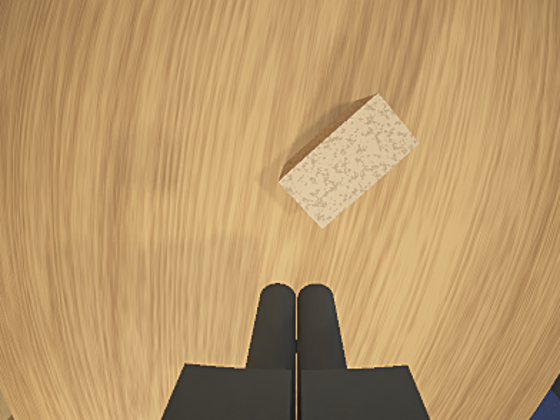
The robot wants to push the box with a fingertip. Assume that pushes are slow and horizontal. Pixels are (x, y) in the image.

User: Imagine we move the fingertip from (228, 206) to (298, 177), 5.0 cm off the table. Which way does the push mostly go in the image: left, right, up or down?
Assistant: right

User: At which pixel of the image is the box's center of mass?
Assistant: (341, 155)

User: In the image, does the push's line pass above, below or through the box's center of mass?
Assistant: Through it

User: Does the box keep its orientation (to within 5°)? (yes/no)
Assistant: yes
